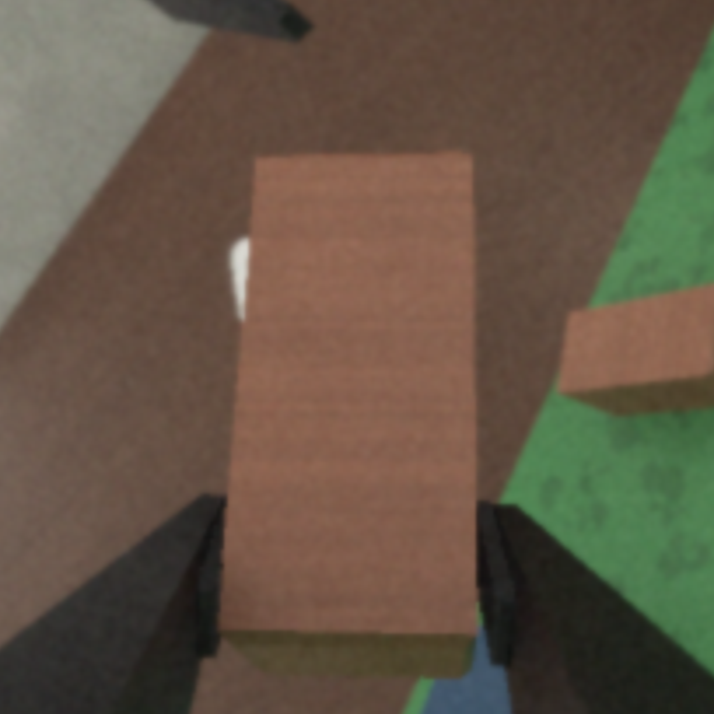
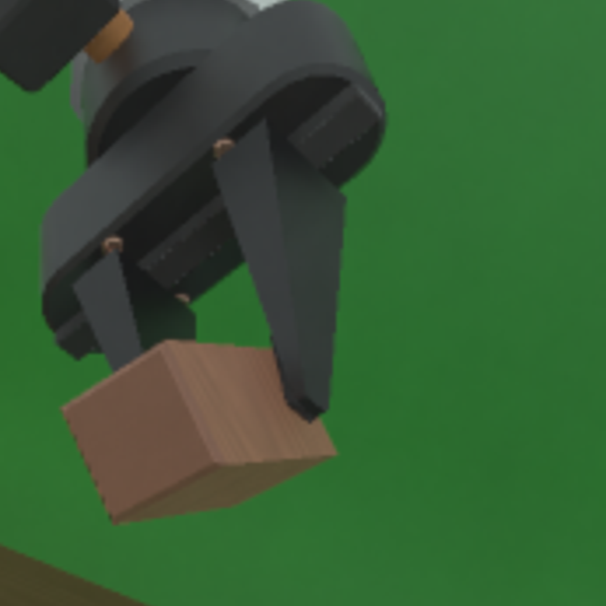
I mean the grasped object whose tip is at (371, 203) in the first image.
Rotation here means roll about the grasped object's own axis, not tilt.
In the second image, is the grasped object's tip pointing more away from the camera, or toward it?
Toward
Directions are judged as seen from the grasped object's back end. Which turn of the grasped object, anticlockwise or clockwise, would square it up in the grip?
Clockwise
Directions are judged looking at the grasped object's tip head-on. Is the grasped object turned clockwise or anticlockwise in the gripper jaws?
Clockwise
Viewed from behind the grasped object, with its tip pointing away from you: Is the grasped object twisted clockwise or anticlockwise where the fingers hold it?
Anticlockwise
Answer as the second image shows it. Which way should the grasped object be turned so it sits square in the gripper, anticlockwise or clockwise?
Anticlockwise
